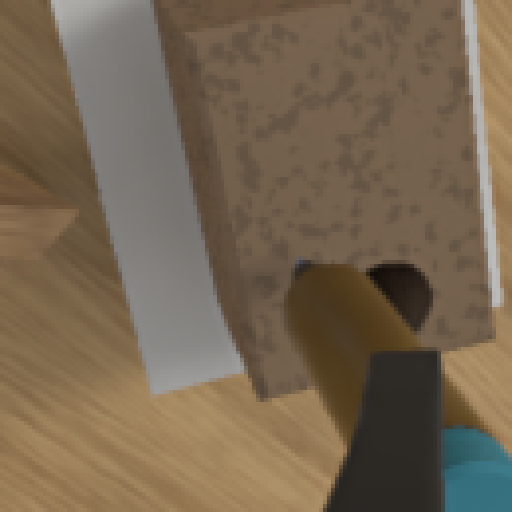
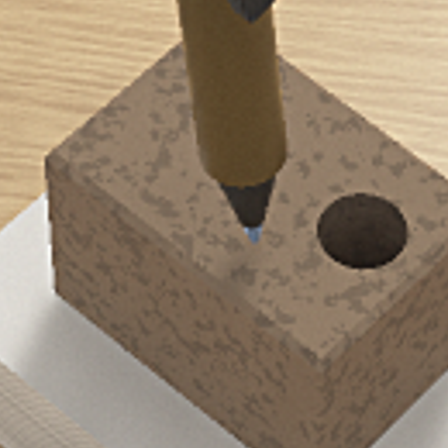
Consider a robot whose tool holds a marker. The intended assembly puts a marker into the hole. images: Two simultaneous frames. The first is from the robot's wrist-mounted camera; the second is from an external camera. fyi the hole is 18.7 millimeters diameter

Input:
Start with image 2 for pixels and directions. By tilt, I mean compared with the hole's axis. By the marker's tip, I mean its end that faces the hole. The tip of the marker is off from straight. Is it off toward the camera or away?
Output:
toward
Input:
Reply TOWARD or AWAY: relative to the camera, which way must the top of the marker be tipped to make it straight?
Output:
TOWARD
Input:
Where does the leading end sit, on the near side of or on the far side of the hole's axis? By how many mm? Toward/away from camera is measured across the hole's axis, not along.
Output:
4 mm to the near side
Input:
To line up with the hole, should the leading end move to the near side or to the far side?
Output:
far side
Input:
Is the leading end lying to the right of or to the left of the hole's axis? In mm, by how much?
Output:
22 mm left
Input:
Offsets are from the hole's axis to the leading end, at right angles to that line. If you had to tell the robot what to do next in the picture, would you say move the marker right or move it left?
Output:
I'd say move it right.
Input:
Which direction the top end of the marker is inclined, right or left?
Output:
It is inclined to the left.
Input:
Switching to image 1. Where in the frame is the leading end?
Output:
(299, 262)
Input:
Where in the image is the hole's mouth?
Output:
(390, 303)
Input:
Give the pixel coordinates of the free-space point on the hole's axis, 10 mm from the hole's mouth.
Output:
(404, 323)
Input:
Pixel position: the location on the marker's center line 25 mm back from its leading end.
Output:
(325, 302)
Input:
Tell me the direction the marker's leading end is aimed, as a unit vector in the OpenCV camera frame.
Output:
[-0.28, -0.32, 0.90]
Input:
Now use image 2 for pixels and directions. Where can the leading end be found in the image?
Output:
(254, 239)
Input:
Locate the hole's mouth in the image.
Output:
(362, 231)
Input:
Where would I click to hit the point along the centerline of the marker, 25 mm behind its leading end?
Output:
(245, 165)
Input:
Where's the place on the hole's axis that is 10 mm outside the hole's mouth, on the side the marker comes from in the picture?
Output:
(364, 203)
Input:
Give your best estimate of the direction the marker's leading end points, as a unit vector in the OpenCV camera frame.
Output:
[0.05, 0.63, 0.78]
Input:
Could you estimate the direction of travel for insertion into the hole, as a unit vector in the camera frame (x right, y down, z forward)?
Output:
[-0.04, 0.60, 0.80]
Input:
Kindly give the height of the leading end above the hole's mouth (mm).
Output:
1
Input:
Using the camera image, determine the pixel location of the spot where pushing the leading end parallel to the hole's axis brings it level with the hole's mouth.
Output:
(254, 243)
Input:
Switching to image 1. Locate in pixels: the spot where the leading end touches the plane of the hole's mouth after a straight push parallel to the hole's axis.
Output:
(298, 260)
